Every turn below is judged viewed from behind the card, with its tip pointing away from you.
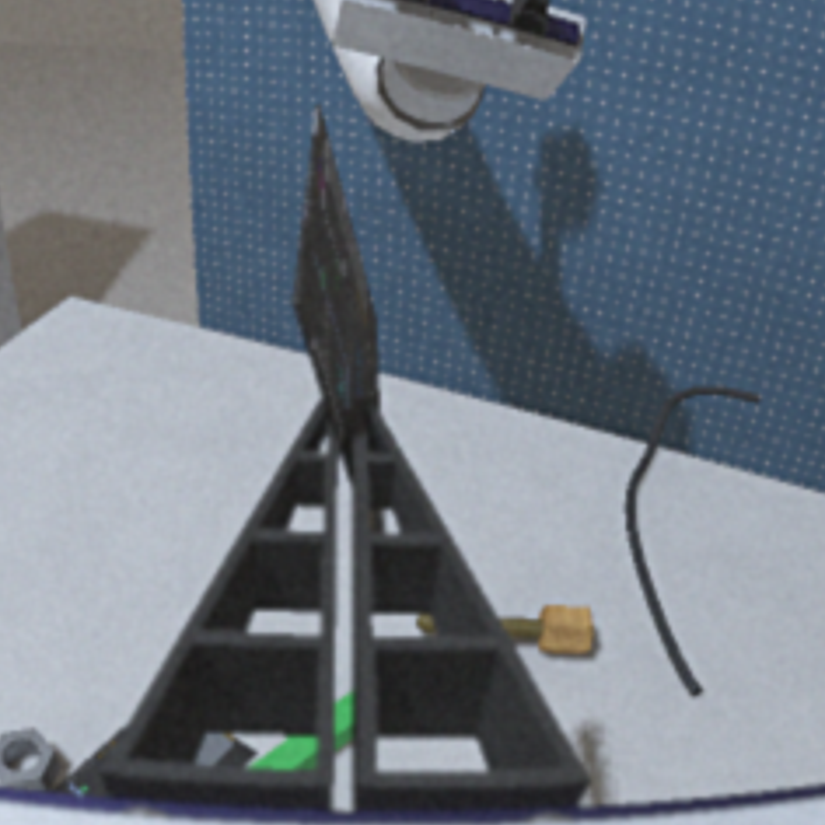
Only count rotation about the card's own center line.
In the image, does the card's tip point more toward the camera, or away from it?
away

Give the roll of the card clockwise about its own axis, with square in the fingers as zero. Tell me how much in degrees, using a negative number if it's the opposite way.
-15
